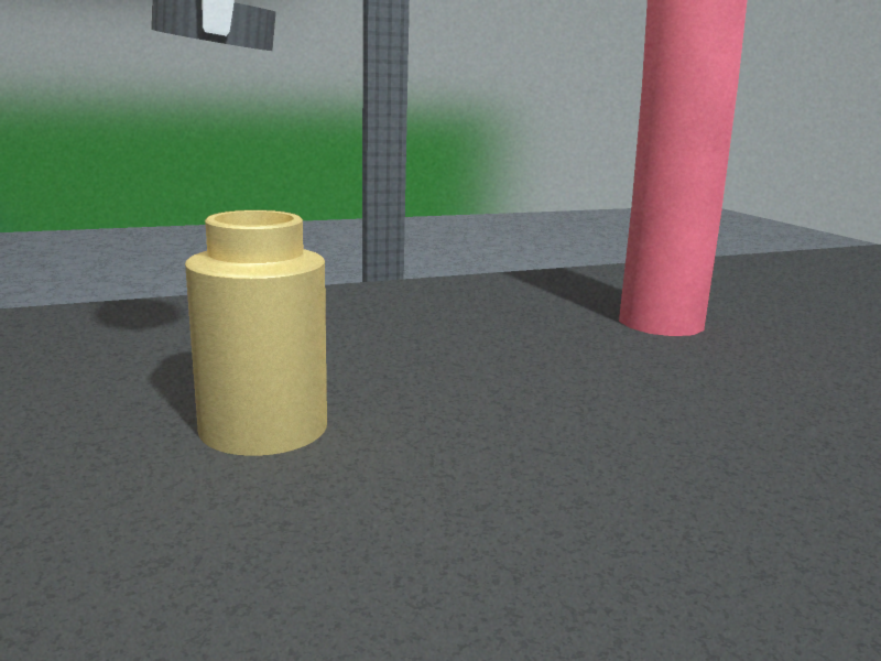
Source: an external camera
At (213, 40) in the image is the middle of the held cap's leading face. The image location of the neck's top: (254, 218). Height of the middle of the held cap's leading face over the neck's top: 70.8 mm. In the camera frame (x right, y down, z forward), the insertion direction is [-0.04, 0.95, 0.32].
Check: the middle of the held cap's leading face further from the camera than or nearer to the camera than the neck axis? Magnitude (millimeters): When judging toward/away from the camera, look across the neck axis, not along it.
Unclear from this view: probably between 11.0 mm further and 22.0 mm further. I'd look again from closer, or from another side.

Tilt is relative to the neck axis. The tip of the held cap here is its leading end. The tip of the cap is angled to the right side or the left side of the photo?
It is angled to the left side.

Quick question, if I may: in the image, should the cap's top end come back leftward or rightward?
It should come back 7.2° leftward.

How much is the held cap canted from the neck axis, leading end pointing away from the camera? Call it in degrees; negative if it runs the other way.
+3.2

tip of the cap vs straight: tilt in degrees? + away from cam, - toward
+3.2°
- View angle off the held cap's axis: 88.7°
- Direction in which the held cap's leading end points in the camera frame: [-0.17, 0.93, 0.34]
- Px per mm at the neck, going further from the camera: 0.4
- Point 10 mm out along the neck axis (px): (253, 194)
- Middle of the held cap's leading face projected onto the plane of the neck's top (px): (223, 210)
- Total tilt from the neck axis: 7.8°
